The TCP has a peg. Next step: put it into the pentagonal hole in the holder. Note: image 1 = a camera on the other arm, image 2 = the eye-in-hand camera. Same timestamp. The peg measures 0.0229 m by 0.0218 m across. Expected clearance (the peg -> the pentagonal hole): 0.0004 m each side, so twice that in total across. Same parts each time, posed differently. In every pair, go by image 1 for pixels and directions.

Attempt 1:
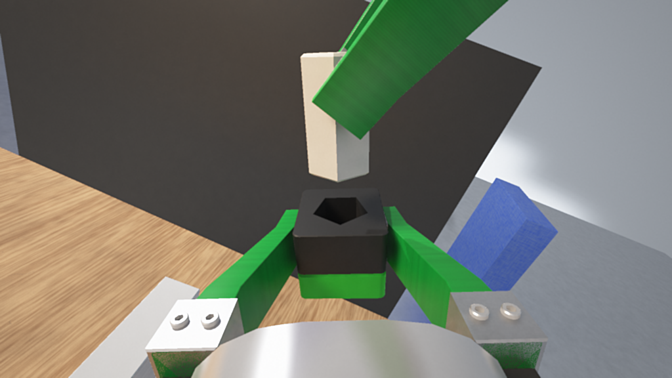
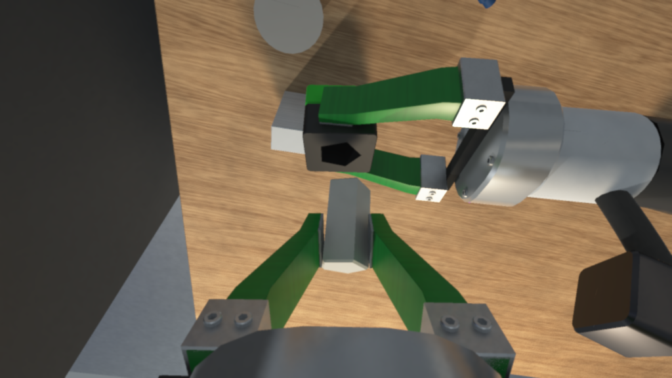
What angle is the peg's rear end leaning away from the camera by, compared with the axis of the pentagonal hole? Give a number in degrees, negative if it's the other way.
3.2
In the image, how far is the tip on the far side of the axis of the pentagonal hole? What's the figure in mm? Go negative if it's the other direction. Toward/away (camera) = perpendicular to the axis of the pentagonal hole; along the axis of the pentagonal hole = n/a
-5
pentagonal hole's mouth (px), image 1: (340, 208)

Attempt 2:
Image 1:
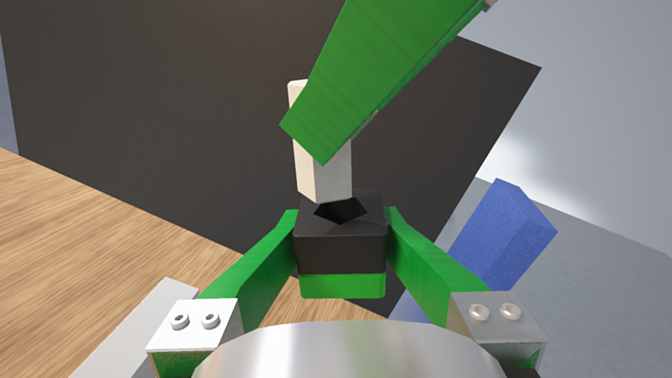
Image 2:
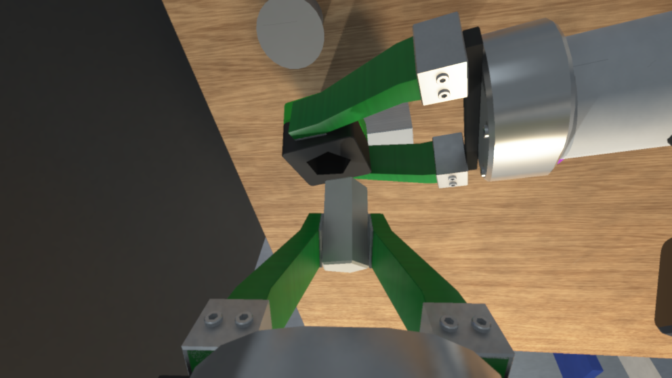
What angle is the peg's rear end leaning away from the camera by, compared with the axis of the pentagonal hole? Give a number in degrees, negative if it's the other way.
3.9
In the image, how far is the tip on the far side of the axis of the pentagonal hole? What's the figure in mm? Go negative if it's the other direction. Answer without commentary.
-6
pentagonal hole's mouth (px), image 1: (340, 208)
